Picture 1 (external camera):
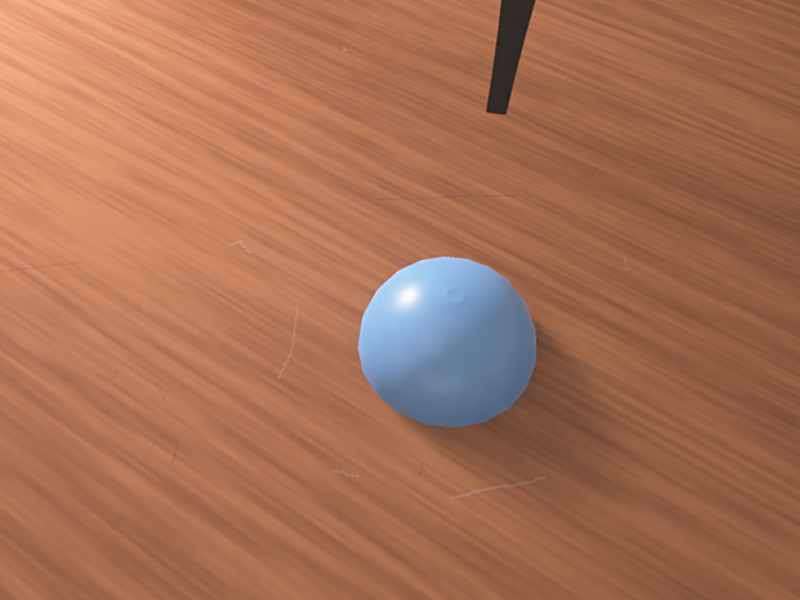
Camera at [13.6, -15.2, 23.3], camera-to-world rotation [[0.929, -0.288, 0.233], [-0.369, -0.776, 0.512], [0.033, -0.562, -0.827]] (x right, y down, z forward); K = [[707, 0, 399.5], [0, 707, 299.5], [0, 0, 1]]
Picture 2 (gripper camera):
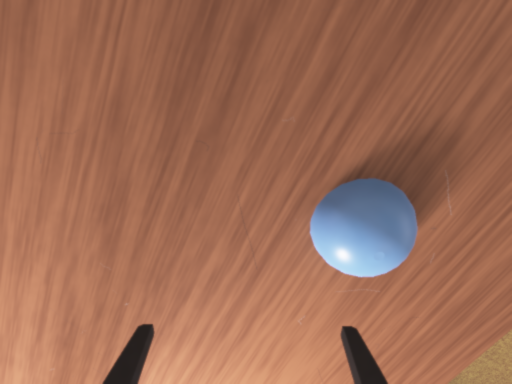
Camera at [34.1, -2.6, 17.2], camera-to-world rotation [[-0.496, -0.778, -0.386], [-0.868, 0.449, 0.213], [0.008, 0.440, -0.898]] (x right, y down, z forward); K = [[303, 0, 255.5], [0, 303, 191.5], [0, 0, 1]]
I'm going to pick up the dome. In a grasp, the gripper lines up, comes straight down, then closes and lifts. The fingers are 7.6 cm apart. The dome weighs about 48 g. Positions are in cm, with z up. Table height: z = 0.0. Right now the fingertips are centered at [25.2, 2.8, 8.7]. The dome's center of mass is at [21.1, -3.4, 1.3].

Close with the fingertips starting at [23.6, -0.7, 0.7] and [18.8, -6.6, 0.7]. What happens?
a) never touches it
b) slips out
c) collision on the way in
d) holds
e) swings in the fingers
d
